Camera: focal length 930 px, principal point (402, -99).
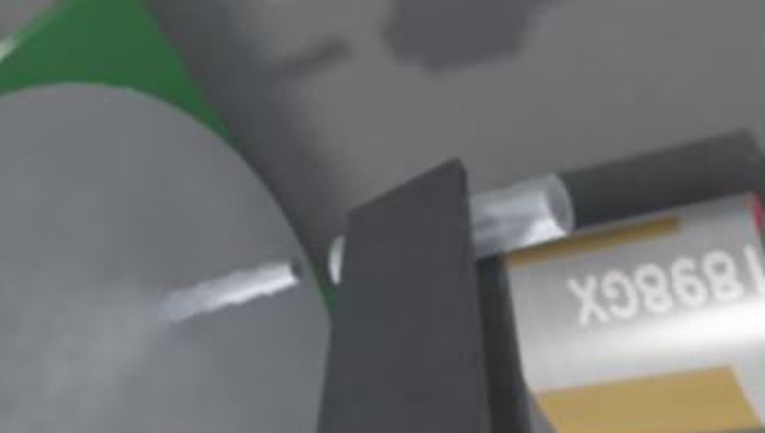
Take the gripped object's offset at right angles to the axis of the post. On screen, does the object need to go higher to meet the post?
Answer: Yes
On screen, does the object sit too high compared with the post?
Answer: No
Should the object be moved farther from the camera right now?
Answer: No
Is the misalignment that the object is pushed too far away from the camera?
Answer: Yes
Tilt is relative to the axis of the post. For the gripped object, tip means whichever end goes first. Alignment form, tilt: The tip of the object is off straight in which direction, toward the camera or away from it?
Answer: The tip is off straight by 2° away from the camera.
